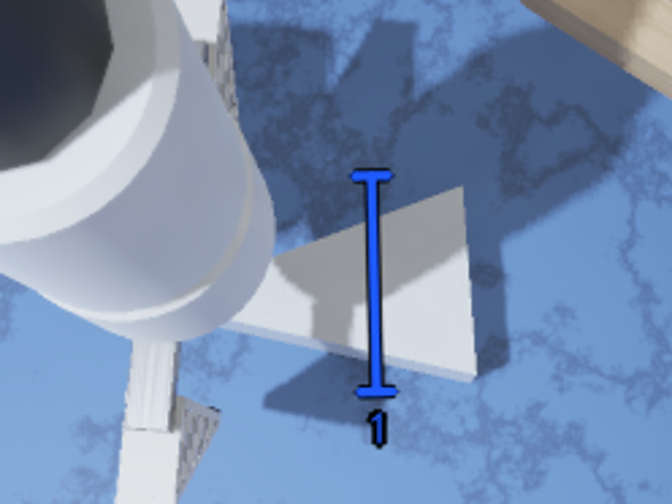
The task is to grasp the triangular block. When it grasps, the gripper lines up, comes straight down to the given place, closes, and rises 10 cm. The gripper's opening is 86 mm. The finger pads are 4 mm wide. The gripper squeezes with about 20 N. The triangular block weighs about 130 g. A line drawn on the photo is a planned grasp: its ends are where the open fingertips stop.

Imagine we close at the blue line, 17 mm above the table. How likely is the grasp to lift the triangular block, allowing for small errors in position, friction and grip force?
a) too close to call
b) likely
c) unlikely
b
